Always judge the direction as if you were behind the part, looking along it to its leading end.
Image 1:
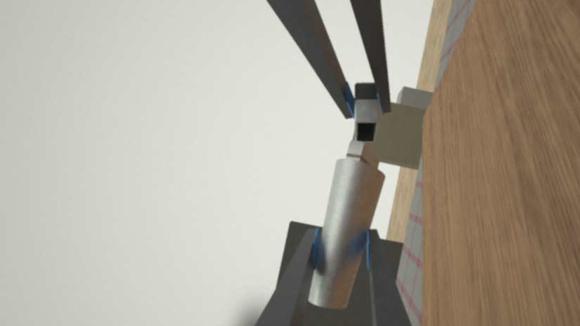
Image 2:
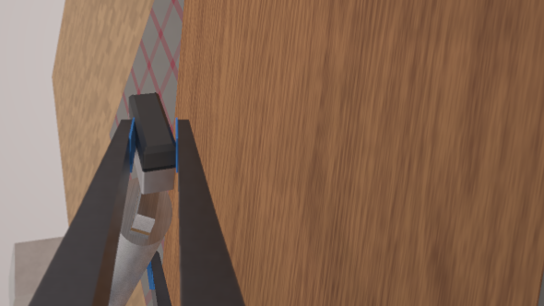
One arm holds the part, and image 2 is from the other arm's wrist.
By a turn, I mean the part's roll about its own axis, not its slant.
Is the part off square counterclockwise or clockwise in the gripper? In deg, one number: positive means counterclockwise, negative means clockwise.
+20
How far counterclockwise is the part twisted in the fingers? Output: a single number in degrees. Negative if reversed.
+20
